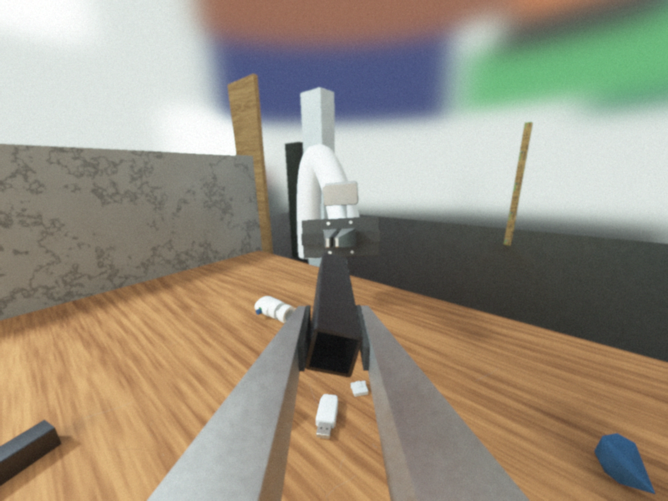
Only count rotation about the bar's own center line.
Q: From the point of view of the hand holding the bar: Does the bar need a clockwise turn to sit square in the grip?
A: No
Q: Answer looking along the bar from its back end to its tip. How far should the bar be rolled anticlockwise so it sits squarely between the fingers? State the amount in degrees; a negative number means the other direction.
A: 14
